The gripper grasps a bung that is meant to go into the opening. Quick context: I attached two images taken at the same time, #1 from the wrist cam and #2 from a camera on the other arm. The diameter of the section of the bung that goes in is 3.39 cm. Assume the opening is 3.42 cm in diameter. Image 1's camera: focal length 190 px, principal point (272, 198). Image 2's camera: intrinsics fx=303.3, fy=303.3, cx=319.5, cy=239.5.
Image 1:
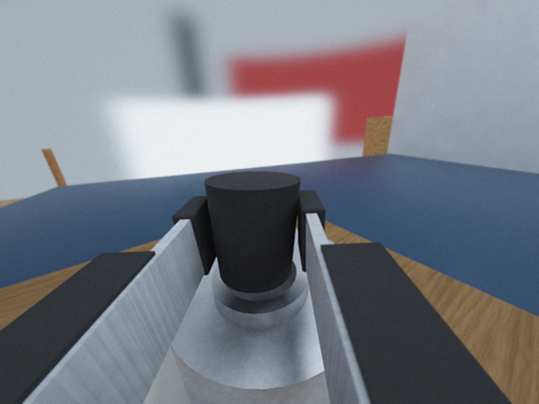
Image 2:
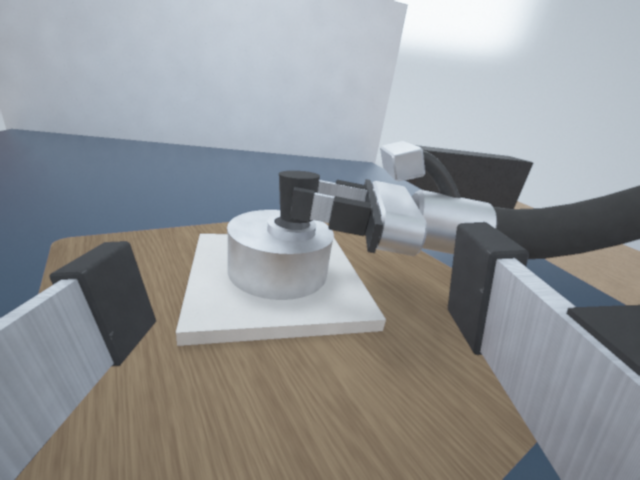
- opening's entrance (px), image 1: (260, 270)
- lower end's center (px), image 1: (256, 265)
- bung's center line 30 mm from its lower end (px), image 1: (254, 201)
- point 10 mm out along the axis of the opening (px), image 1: (259, 252)
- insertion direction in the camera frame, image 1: [0.04, 0.94, 0.35]
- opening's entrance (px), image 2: (292, 222)
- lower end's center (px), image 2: (297, 217)
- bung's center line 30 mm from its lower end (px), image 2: (299, 185)
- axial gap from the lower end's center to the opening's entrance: 6 mm
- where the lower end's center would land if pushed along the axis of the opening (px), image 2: (296, 223)
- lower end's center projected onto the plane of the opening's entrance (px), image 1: (257, 277)
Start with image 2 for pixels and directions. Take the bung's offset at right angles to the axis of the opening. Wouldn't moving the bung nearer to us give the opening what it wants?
No
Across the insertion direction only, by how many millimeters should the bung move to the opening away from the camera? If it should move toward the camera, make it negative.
+2 mm
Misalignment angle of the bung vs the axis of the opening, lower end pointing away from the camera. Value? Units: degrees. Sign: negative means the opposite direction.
-3
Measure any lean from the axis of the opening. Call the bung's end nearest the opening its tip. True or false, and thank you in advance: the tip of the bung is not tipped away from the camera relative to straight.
True
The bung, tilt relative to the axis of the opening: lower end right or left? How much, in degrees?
right, 4°
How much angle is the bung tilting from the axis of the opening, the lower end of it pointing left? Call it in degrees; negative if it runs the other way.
-4
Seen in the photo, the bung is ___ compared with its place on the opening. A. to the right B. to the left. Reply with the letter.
A
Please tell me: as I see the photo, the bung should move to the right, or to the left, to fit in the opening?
To the left
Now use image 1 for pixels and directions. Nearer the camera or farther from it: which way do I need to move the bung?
Farther from it.
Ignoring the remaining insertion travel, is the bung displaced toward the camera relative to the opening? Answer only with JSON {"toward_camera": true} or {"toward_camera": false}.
{"toward_camera": true}
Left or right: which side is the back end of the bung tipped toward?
Right
